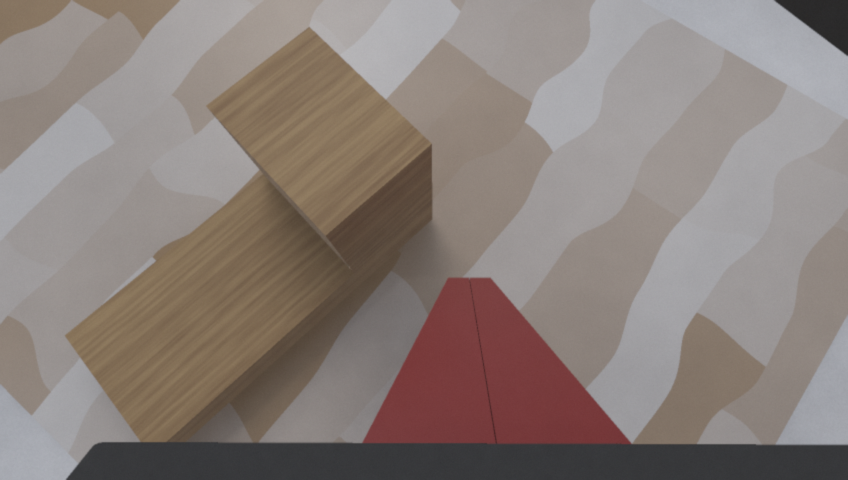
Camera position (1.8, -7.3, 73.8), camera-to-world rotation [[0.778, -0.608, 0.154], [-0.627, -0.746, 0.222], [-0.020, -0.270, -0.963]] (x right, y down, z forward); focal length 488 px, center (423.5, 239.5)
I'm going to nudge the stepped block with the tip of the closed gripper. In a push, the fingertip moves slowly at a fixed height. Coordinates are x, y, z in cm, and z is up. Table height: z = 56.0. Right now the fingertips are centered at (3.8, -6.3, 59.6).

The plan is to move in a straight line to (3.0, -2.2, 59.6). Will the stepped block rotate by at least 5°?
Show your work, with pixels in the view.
The push goes from (468, 302) to (359, 214).
In the view, it goes mostly left.
The center of mass is at (291, 227). Projected to the push's height, it's at (279, 214).
The push's line passes above the center of mass.
Pushing left, above the center of mass, turns it counterclockwise.
Answer: Yes.

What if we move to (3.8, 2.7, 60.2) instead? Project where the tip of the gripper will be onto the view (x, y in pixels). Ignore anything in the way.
(286, 81)

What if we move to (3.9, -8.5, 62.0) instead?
(534, 358)

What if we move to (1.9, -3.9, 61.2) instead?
(356, 267)

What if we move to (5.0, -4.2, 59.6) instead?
(451, 224)

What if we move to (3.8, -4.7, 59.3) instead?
(432, 262)

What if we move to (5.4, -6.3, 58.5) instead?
(502, 277)
